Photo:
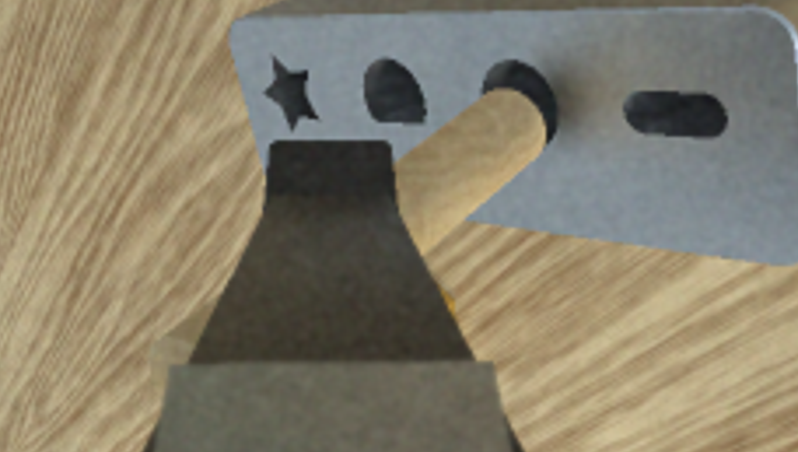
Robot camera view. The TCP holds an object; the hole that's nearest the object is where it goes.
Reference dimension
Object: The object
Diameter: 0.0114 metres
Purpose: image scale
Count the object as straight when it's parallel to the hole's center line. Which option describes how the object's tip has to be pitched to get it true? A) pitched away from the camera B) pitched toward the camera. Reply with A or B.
B

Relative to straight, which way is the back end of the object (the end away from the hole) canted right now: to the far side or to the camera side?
Camera side

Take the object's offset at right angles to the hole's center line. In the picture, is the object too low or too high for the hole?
It's too low in the picture.

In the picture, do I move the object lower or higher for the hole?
Move it higher in the picture.

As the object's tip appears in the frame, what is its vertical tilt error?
Tip tilted up

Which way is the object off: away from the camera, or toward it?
toward
